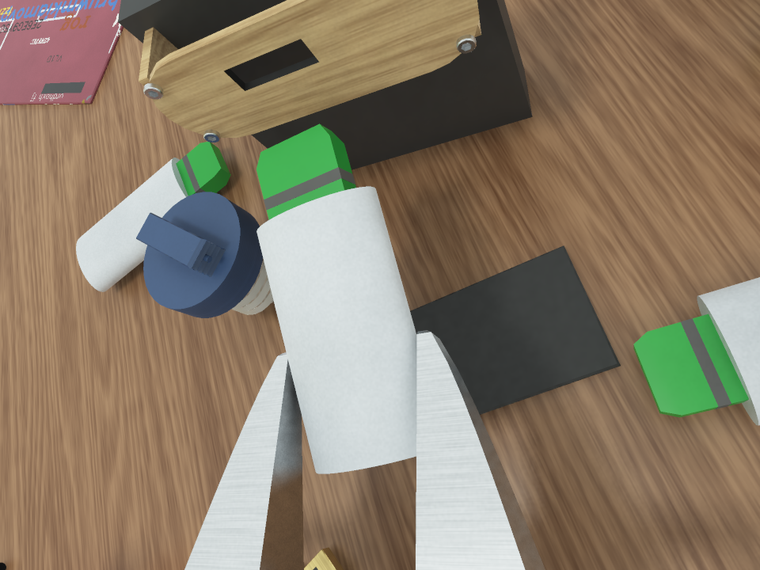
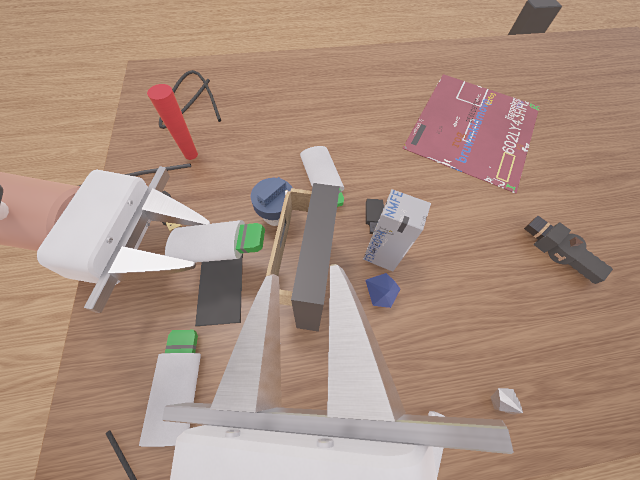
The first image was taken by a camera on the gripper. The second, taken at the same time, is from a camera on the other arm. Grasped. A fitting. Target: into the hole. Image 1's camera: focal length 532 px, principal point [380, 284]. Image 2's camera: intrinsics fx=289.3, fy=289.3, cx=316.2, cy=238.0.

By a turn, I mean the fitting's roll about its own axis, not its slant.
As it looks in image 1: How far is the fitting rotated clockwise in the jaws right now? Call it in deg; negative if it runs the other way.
1
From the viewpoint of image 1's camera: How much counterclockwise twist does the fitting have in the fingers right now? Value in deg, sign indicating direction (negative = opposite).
-1
